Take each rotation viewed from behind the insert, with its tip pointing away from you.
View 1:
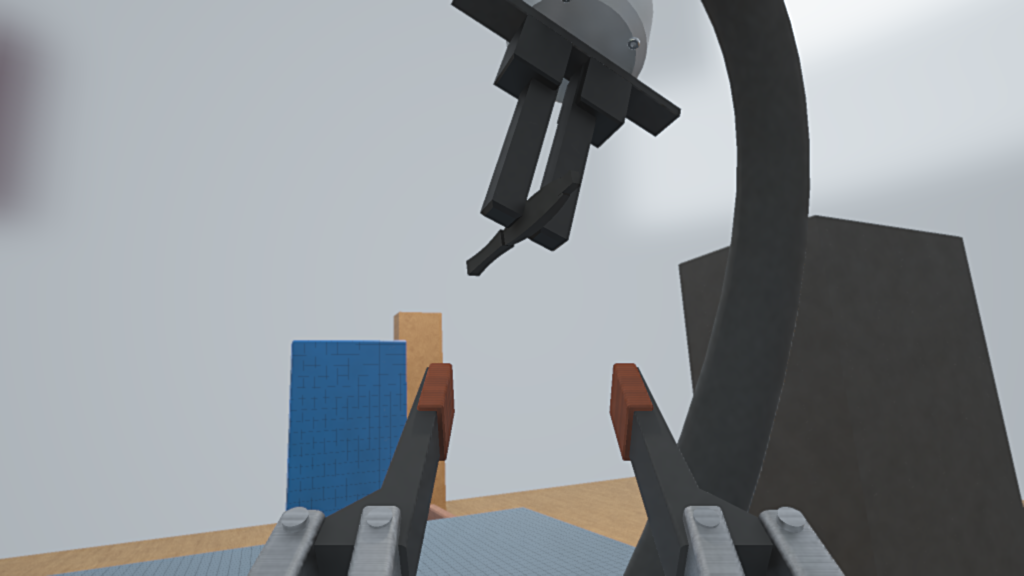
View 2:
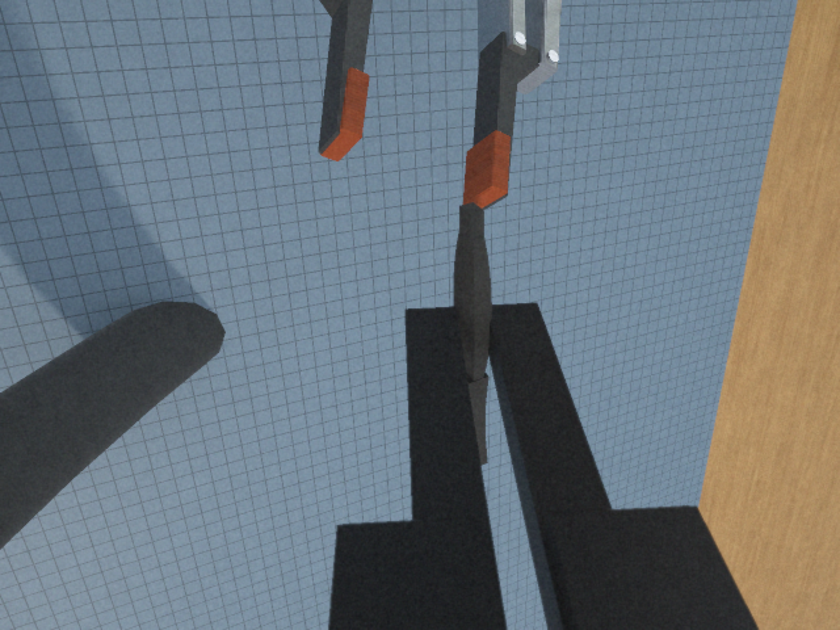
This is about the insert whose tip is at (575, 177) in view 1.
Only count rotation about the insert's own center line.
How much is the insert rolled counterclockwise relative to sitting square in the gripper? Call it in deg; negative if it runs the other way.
-22.9
